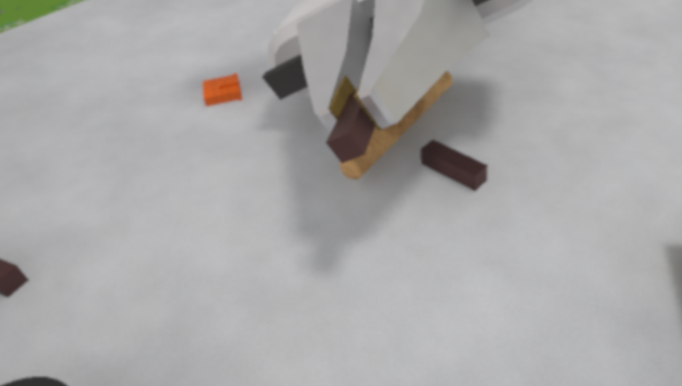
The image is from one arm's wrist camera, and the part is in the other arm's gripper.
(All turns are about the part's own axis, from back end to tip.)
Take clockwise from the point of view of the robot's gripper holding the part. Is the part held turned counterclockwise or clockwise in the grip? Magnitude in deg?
0 degrees
